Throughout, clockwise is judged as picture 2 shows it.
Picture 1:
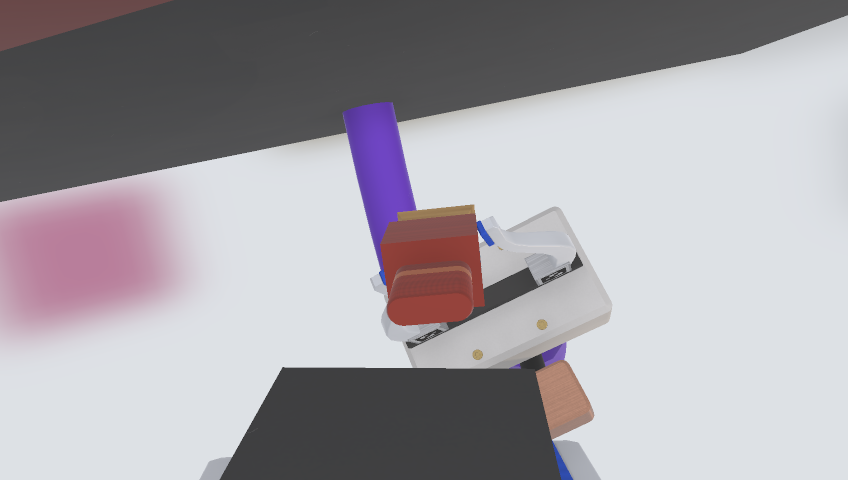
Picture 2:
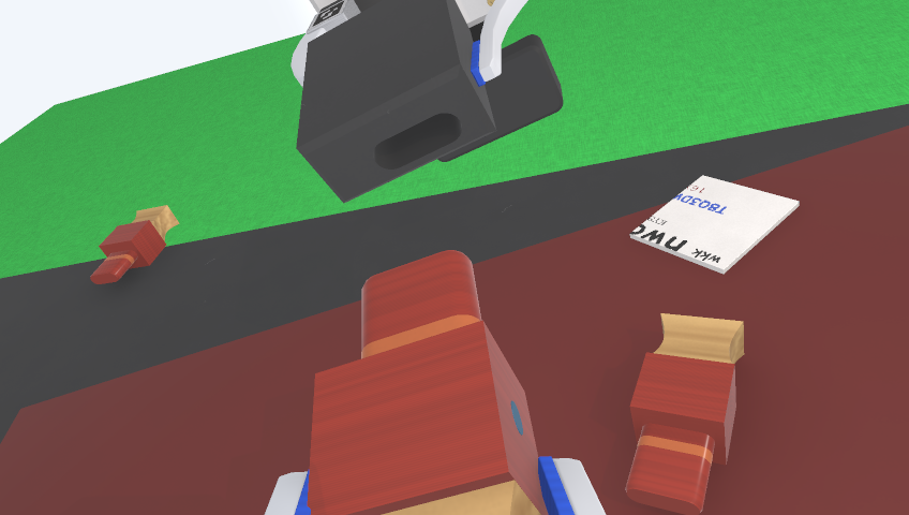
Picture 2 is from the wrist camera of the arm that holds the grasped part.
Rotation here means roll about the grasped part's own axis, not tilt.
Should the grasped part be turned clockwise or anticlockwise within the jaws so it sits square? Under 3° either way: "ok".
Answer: clockwise
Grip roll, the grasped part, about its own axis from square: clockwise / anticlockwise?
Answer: anticlockwise
